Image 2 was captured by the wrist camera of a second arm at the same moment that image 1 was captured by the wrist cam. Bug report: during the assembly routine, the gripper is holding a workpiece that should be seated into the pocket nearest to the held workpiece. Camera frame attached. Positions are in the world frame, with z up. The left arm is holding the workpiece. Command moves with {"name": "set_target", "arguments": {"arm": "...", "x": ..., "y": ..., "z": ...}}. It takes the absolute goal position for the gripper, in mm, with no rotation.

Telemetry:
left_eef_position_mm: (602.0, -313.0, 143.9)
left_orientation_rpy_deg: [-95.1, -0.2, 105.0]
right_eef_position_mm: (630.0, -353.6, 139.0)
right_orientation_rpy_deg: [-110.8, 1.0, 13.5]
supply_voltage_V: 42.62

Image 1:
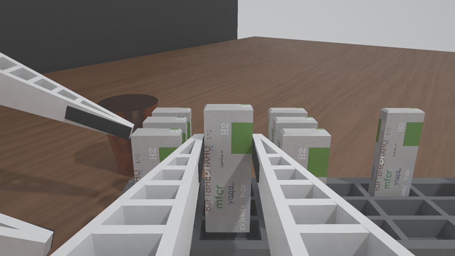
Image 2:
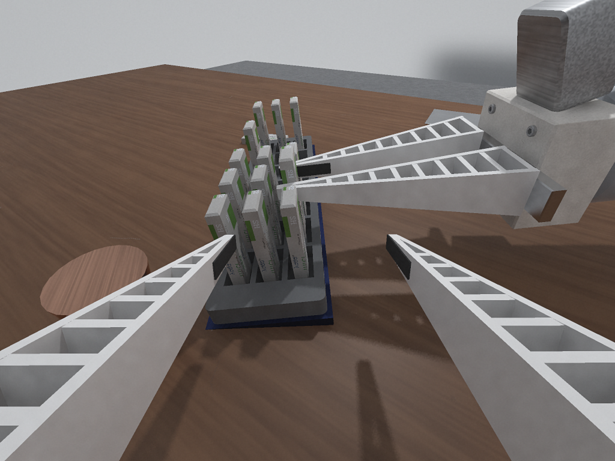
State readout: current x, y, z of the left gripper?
(602.0, -313.0, 143.9)
